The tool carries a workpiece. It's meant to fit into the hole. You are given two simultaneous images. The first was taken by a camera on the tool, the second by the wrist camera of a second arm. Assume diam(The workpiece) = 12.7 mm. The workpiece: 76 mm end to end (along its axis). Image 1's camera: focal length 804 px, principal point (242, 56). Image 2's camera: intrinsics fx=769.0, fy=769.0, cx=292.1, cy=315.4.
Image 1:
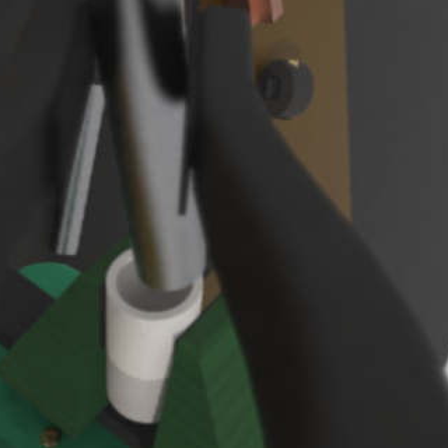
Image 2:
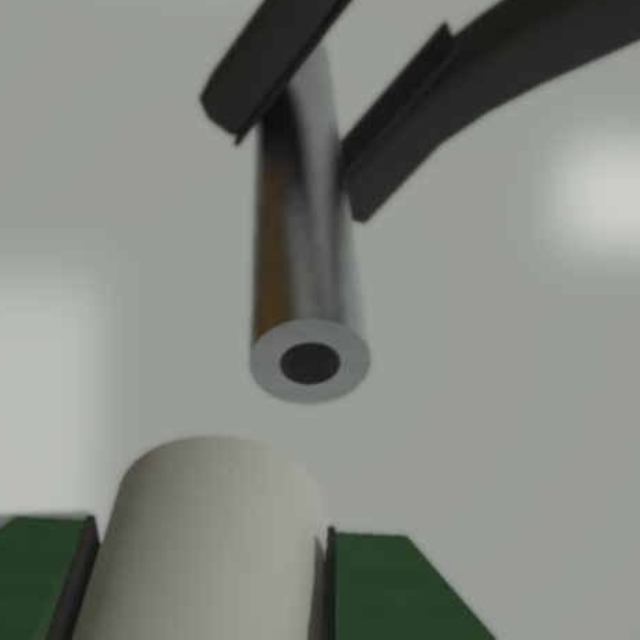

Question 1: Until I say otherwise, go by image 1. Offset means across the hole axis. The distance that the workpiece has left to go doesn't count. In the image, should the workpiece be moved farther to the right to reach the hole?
No
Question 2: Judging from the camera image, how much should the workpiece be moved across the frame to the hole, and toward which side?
2.8 mm toward the left
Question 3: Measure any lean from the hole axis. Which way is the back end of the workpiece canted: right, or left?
It's canted left.
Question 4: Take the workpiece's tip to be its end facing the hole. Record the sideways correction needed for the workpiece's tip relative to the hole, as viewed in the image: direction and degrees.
Left, 7°
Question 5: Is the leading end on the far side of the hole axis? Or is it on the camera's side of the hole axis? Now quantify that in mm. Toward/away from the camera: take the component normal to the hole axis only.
8.7 mm to the camera's side
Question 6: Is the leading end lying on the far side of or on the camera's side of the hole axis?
Camera's side
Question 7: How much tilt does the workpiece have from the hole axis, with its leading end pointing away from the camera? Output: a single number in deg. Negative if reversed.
+3
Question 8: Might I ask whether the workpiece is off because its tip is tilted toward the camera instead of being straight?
No
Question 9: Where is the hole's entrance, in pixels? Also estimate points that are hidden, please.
(154, 280)
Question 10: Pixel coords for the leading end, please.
(170, 261)
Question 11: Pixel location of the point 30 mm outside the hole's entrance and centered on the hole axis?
(160, 167)
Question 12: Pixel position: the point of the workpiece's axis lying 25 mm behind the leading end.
(156, 161)
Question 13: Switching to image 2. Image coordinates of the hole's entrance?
(221, 511)
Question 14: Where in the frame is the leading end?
(310, 364)
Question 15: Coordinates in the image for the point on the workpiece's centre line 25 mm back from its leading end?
(302, 224)
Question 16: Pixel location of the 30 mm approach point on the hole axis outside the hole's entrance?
(251, 320)
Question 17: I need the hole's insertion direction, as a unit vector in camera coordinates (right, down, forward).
[-0.05, 0.58, -0.82]
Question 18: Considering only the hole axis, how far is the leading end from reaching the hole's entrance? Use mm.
15.6 mm
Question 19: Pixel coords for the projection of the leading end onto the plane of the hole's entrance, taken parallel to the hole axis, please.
(304, 475)
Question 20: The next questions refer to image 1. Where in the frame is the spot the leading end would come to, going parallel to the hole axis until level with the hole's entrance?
(167, 317)
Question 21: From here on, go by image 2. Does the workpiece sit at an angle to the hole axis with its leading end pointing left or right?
Right
